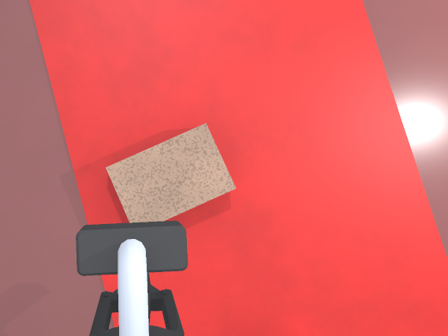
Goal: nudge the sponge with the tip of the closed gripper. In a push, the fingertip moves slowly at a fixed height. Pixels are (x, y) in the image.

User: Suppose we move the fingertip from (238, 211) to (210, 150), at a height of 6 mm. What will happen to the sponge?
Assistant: It slides, and turns counterclockwise by about 35° (seen from above).

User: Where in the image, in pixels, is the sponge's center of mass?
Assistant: (169, 177)

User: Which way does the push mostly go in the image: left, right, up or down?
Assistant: up
